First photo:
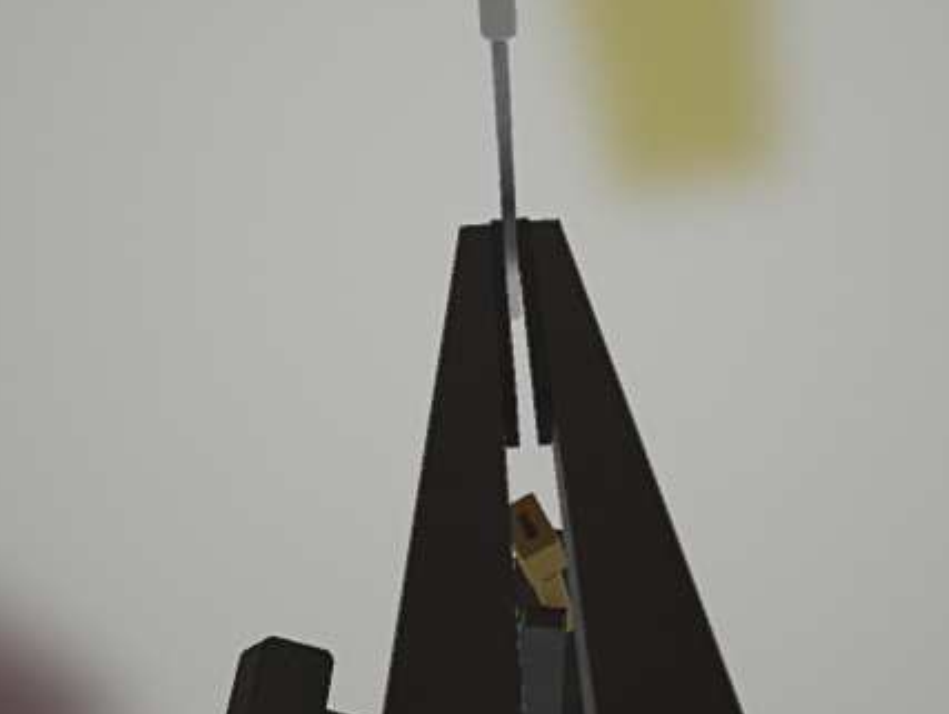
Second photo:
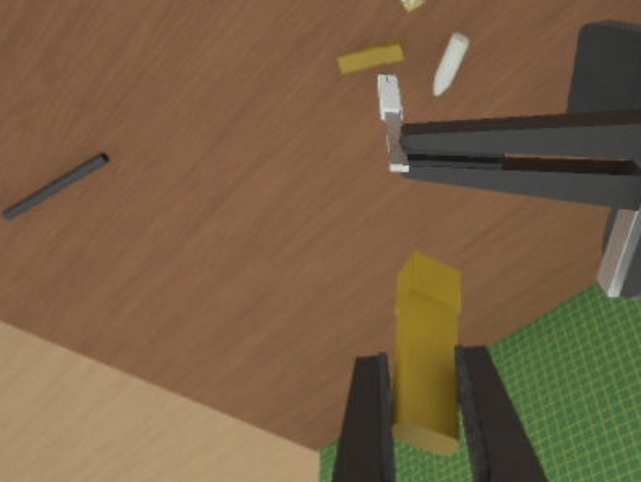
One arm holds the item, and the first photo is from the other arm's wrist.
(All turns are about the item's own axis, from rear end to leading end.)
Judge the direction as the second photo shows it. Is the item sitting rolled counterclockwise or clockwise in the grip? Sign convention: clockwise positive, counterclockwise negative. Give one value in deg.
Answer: 32
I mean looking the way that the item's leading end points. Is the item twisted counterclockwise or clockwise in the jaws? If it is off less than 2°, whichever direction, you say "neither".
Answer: Clockwise
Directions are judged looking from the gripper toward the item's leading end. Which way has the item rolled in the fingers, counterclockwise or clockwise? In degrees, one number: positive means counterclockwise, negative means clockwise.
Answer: -32
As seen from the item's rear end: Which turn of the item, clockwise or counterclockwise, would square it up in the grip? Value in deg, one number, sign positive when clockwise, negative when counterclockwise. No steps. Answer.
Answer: -32
